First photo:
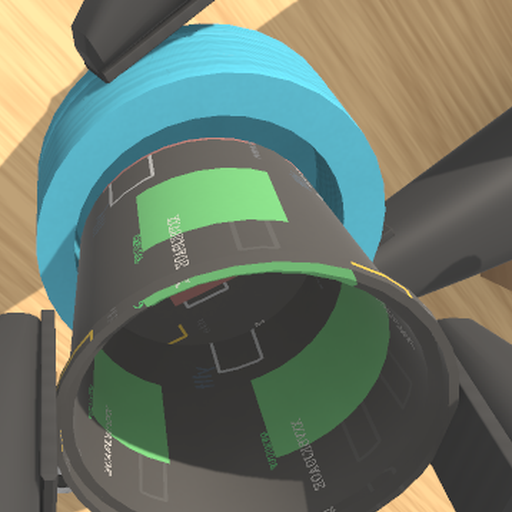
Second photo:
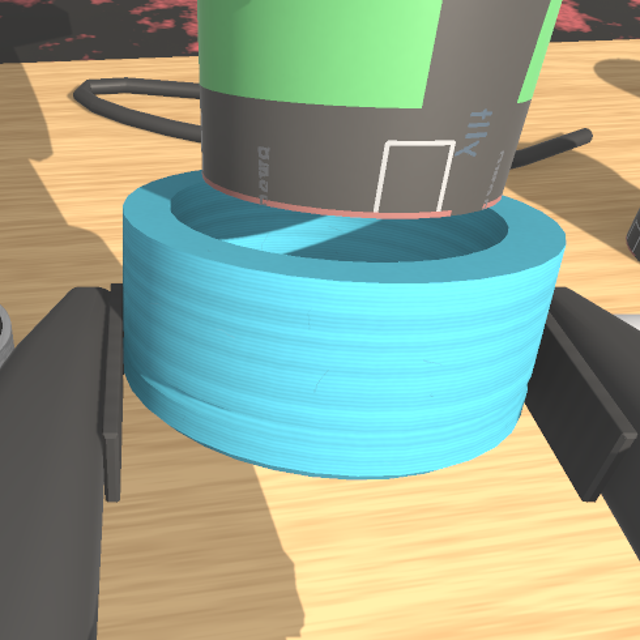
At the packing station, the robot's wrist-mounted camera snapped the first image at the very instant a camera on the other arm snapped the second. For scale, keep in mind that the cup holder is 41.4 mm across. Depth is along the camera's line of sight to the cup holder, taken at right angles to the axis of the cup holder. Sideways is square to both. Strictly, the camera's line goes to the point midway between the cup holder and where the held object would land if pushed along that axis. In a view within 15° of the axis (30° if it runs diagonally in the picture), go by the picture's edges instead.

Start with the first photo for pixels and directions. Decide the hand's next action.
It's lined up and straight, so slide it straight in.
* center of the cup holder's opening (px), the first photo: (206, 244)
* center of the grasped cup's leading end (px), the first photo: (199, 251)
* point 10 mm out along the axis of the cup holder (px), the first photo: (217, 279)
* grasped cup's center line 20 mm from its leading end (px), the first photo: (221, 330)
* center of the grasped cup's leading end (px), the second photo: (345, 179)
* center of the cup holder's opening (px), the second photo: (330, 208)
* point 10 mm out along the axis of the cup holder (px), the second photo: (340, 128)
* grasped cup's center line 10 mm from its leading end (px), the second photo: (355, 97)
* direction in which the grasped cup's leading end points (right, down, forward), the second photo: [-0.01, 0.91, 0.41]
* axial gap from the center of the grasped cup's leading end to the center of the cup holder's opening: 3 mm
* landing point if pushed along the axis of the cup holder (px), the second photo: (341, 206)
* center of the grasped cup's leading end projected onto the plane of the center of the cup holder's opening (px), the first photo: (195, 240)

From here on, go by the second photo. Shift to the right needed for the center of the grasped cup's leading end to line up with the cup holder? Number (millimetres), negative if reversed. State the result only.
-1

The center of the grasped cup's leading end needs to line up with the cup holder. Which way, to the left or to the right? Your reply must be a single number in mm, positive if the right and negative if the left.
-1
